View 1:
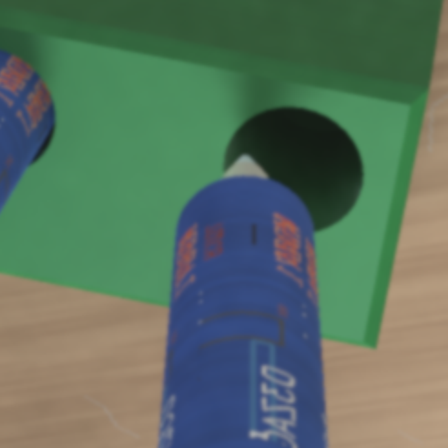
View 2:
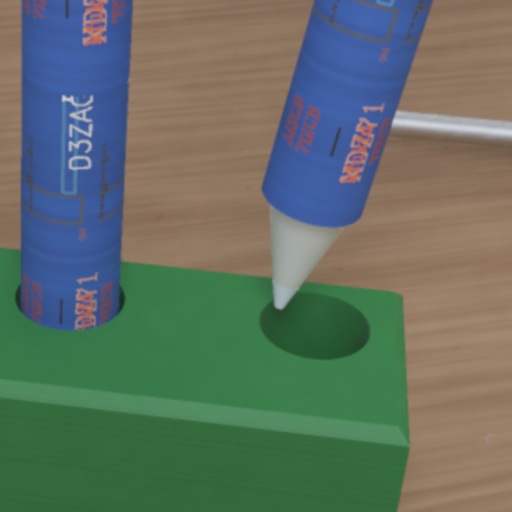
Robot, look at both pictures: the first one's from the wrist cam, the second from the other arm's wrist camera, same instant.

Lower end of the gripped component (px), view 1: (245, 161)
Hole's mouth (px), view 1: (293, 171)
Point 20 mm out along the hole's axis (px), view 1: (271, 244)
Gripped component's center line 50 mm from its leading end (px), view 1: (243, 369)
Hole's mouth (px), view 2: (314, 325)
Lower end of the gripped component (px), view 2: (279, 306)
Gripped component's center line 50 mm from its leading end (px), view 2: (363, 31)
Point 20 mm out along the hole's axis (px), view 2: (329, 222)
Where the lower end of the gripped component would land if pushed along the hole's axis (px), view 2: (277, 316)
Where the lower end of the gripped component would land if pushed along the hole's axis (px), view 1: (247, 154)

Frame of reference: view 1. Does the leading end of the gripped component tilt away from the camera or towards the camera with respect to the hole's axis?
Away

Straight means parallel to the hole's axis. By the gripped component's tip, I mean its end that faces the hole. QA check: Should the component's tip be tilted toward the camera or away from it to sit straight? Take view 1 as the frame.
The tip should be tilted 3° toward the camera.

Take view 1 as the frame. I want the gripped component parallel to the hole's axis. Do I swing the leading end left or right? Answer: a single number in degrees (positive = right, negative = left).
8

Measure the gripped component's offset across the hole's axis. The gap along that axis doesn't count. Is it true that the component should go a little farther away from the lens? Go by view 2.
No

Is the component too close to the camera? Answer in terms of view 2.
No.

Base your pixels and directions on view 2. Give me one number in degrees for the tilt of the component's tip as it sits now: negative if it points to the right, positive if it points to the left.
+8°
